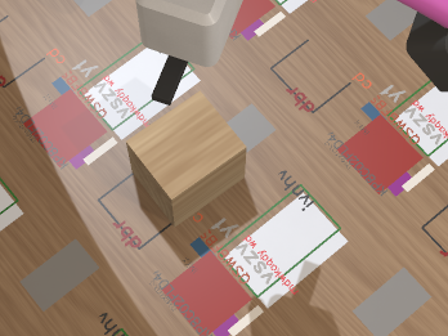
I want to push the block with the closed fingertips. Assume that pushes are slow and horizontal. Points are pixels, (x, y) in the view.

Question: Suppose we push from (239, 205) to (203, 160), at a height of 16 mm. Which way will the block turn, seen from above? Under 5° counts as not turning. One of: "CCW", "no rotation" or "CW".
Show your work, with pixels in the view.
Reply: In the view, it goes mostly up.
The center of mass is at (187, 159). Projected to the push's height, it's at (187, 166).
The push's line passes right of the center of mass.
Pushing up, right of the center of mass, turns it counterclockwise.
Answer: CCW
